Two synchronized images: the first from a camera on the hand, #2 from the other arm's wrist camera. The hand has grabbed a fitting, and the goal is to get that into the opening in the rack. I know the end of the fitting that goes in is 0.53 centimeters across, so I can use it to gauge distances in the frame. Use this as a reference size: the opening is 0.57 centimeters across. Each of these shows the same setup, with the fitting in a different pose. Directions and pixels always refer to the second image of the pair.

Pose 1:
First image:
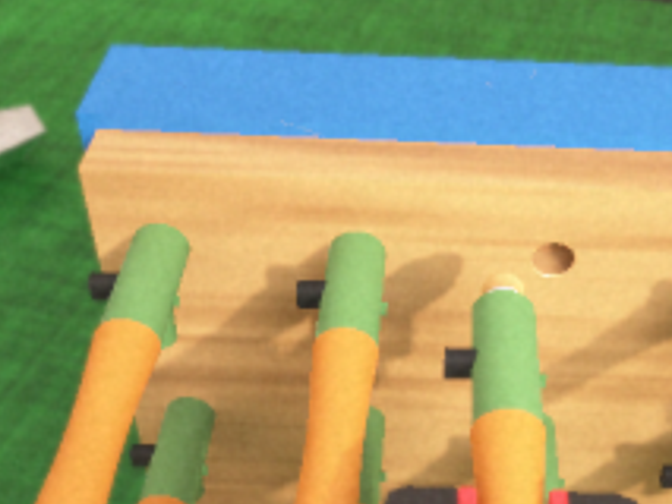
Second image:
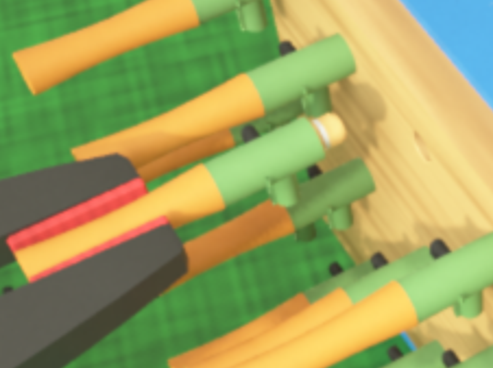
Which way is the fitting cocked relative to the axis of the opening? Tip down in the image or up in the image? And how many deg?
0°

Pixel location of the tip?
(339, 125)

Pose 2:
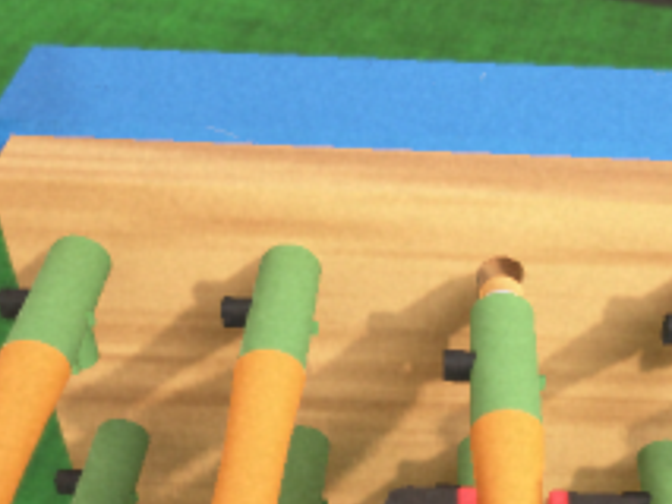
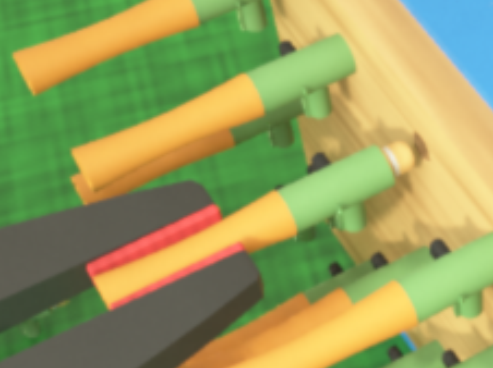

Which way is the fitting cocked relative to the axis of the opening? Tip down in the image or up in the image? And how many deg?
0°

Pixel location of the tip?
(408, 153)

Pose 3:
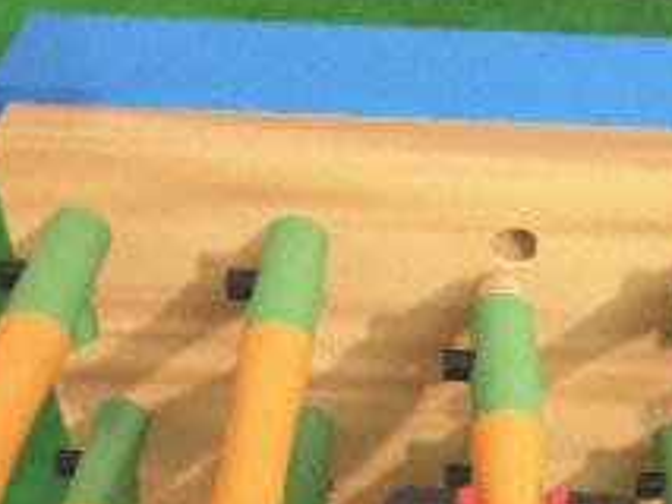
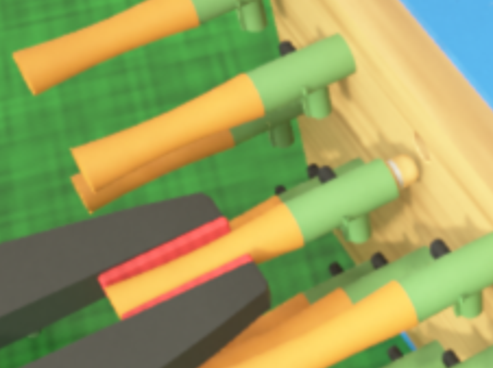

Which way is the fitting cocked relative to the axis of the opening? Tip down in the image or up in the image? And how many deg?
0°

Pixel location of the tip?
(412, 166)
